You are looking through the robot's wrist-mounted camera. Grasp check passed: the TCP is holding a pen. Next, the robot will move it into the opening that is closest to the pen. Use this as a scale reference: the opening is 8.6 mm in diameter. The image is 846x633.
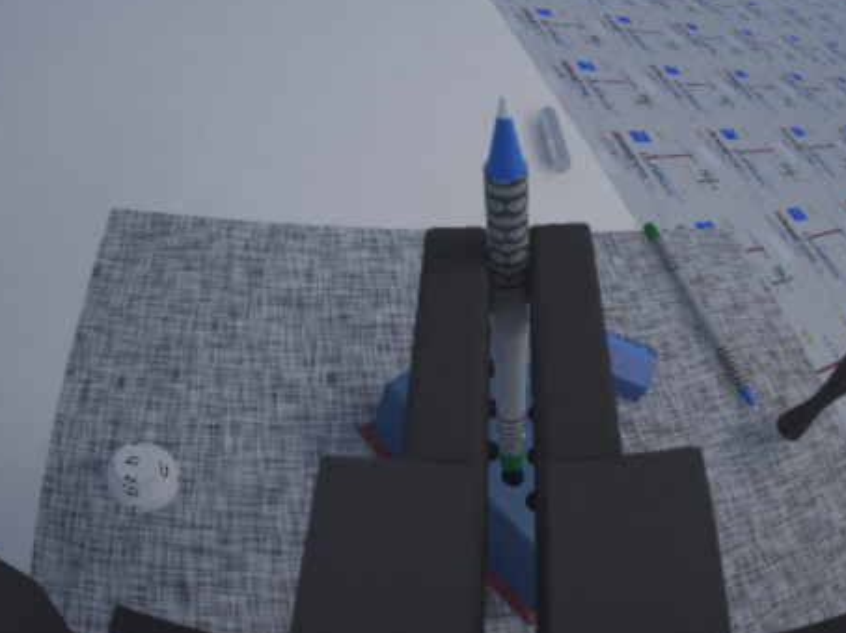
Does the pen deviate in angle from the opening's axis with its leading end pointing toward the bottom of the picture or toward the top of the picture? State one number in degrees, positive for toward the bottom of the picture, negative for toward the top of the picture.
+0.5
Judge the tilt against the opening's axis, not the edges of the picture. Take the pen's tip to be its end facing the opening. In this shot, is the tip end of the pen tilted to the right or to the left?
It's tilted to the right.
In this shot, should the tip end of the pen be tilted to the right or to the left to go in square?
It should be tilted to the left.
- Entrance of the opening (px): (512, 476)
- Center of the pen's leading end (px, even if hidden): (511, 461)
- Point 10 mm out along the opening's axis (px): (521, 466)
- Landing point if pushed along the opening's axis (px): (501, 473)
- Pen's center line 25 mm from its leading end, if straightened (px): (534, 432)
